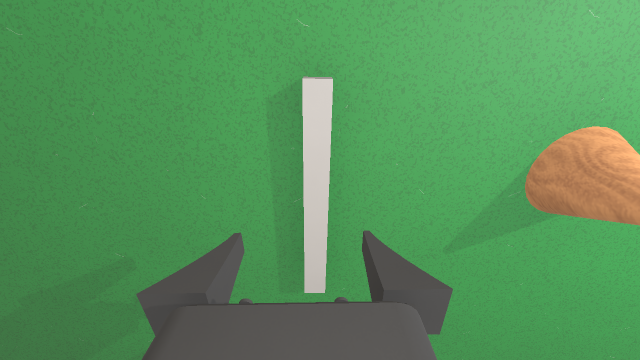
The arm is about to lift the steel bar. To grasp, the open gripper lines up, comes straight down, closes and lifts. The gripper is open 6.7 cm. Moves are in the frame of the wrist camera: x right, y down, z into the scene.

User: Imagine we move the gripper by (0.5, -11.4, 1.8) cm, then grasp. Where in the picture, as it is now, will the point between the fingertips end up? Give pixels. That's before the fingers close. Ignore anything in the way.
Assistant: (312, 54)

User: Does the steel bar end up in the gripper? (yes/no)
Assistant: no

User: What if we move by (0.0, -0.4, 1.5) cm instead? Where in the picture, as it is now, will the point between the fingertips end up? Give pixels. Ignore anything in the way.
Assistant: (304, 228)

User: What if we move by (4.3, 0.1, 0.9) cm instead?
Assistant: (376, 238)

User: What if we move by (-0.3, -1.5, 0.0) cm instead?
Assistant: (297, 214)

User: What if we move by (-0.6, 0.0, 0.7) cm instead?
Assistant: (293, 238)
